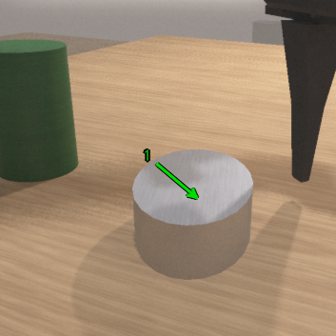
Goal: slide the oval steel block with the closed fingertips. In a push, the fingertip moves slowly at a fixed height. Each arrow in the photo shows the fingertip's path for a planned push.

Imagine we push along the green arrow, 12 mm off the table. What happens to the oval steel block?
It slides, and turns clockwise by about 10° (seen from above).
